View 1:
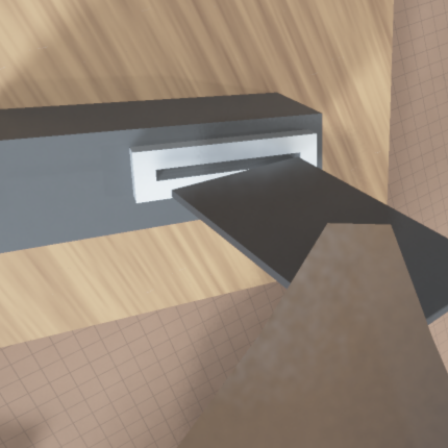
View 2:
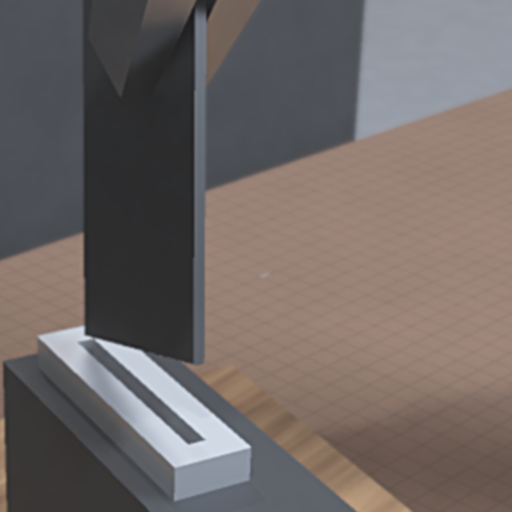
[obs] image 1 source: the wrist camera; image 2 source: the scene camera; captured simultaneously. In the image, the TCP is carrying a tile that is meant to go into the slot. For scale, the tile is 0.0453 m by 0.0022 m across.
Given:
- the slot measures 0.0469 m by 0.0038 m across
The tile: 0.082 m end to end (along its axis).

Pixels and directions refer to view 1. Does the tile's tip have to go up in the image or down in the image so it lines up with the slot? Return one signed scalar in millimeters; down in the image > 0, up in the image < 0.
-0.4
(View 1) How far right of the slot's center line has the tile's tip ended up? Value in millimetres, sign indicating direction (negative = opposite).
0.0
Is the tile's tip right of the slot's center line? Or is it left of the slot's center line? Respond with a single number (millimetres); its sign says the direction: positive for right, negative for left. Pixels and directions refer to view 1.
0.0
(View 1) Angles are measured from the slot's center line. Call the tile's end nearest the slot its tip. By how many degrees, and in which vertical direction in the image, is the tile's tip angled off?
9° up
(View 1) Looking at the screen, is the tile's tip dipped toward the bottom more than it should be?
No
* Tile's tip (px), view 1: (240, 174)
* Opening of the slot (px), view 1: (232, 165)
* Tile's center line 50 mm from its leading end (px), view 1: (349, 244)
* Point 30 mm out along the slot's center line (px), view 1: (261, 194)
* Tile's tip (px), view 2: (140, 349)
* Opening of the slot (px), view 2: (138, 388)
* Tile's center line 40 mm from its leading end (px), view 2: (140, 140)
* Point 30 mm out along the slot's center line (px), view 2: (140, 246)
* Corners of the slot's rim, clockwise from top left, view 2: (76, 342), (93, 338), (206, 440), (188, 444)
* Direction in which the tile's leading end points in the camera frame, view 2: [-0.01, 0.99, 0.12]
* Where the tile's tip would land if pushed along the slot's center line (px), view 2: (140, 388)
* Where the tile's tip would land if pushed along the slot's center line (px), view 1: (233, 167)
